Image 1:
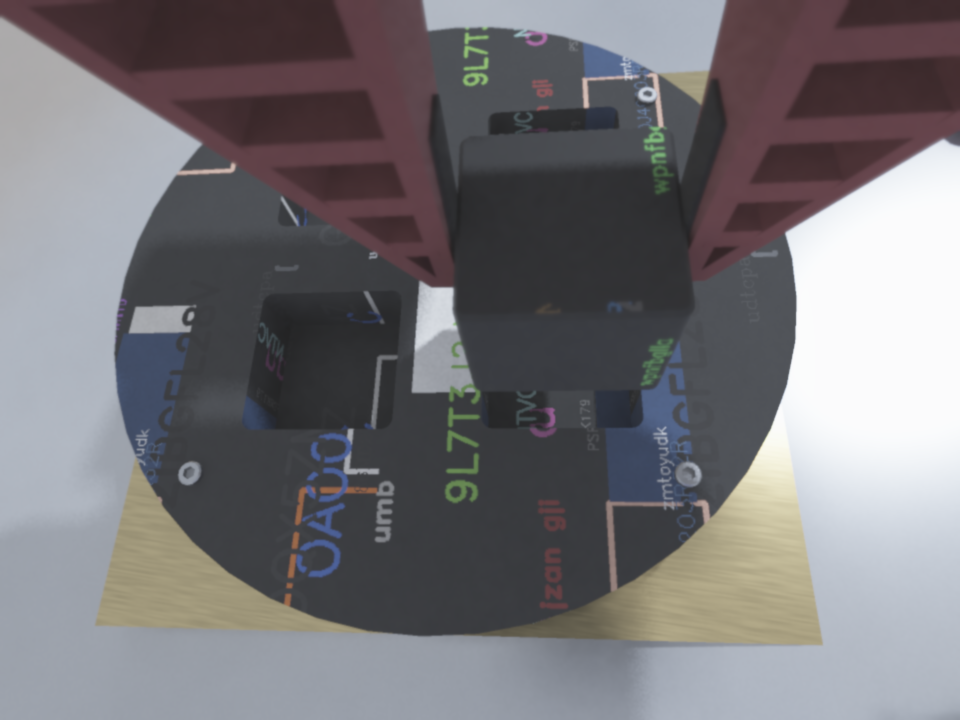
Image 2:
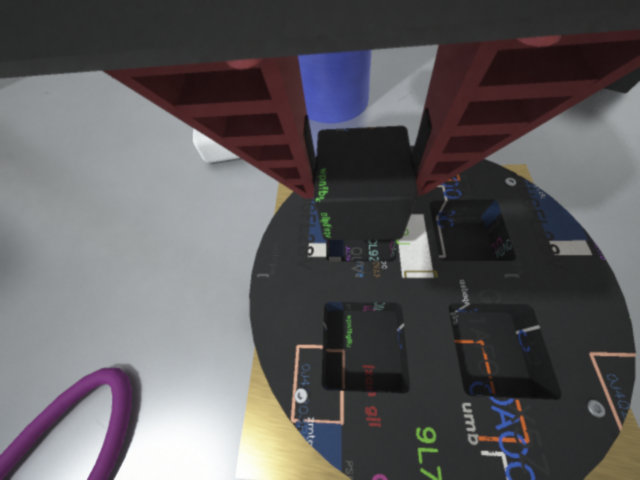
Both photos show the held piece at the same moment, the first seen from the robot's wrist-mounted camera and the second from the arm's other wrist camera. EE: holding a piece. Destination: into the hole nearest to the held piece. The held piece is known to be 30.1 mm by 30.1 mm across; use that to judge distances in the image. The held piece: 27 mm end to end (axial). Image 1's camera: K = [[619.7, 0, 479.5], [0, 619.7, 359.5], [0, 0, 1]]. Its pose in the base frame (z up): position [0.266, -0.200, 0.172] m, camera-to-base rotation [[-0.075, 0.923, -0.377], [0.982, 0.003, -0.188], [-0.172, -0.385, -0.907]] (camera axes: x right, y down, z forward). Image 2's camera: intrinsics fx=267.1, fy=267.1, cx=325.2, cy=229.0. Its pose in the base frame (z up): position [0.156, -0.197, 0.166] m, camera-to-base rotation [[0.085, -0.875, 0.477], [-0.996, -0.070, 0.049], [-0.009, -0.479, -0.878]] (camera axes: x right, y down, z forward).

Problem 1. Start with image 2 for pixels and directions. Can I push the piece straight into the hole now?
Yes. It's lined up and straight, so push it straight in.
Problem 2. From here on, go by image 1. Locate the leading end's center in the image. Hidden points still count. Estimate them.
(562, 309)
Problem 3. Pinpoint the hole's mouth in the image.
(559, 353)
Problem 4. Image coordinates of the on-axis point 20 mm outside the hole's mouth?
(562, 307)
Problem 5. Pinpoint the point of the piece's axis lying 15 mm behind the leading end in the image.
(565, 263)
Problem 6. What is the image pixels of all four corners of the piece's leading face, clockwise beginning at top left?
(481, 242), (641, 236), (655, 387), (477, 389)
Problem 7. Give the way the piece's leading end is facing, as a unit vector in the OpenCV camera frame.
[0.09, 0.39, 0.92]
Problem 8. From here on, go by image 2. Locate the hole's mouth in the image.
(359, 230)
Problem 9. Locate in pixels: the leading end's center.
(361, 206)
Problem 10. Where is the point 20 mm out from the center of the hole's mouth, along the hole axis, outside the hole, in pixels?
(361, 206)
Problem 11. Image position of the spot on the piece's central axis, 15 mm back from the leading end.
(362, 183)
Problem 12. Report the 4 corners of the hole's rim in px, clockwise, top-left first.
(327, 203), (391, 201), (397, 261), (325, 261)
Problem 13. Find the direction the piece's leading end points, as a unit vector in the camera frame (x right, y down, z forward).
[0.09, 0.47, 0.88]
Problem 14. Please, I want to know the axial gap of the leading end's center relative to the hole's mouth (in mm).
19
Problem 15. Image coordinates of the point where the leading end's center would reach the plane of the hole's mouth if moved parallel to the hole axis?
(359, 229)
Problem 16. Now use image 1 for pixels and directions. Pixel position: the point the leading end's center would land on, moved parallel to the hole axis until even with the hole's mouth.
(559, 354)
